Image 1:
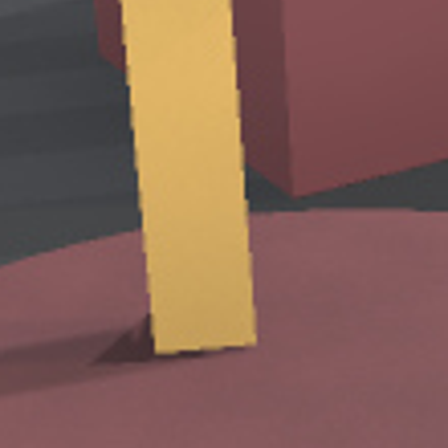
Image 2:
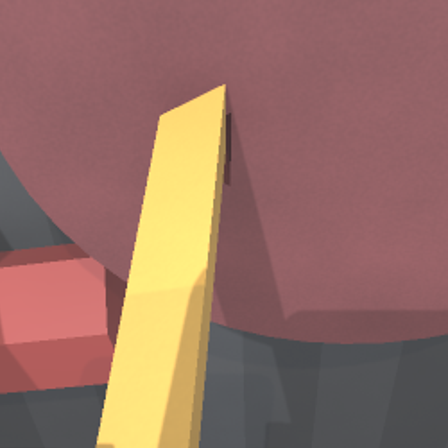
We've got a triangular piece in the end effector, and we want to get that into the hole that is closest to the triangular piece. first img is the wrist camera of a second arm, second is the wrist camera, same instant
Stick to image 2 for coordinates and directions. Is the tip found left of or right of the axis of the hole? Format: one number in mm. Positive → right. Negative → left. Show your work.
Tip at (203, 117), hole at (205, 150)
Gap along the axis ≈ 0.5 mm
Pushed straight in, it lands at (203, 115)
Its miss has a component of 3.0 px left
Scale that way ≈ 5.97 px/mm
Offset = 3.0 / 5.97 = 0.5 mm
So: -0.5

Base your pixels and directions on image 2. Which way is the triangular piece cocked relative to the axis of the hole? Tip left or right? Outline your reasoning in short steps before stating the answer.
Tip at (203, 117)
50 mm back along its center line: (172, 358)
If it were straight, that would be at (191, 357)
The difference has a component of 19.0 px left
At about 8.33 px/mm, that's 19.0 / 8.33 = 2.3 mm
Its back end leans asin(2.3 / 50) = 3° that way, so its tip points right
So: right

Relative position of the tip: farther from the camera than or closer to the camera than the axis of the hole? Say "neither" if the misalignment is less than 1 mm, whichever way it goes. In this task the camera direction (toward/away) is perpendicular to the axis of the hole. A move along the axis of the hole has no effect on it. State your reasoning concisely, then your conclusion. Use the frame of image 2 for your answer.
Image 2: tip at (203, 117), hole at (205, 150)
Image 1: tip at (204, 336), hole at (148, 344)
Let g be the gap along the axis, d the offset away from image 2's camera, and s the offset to the right in image 2
s ≈ -0.5 mm
In image 2 it looks -5.3 mm out along the axis: 0.59 g + 0.8 d = -5.3
In image 1 it looks 0.4 mm out along the axis: 0.89 g + 0.04 d - 0.46 s = 0.4
Solving: g = 0.5 mm, d = -7.0 mm
So: closer

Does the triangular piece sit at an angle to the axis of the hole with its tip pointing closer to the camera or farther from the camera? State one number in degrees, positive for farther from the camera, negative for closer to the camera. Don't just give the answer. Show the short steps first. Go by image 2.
Tip at (203, 117)
50 mm back along its center line: (172, 358)
If it were straight, that would be at (191, 357)
The difference has a component of 2.1 px farther from the camera
At about 5.11 px/mm, that's 2.1 / 5.11 = 0.4 mm
Its back end leans asin(0.4 / 50) = 0° that way
So: 0

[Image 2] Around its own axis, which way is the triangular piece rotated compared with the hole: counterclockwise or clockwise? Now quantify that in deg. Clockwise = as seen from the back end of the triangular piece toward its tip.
1° counterclockwise
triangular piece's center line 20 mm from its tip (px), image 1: (191, 187)
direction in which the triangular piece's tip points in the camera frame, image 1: [0.12, 0.91, 0.40]
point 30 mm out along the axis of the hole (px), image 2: (199, 276)
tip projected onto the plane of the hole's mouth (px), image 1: (204, 339)
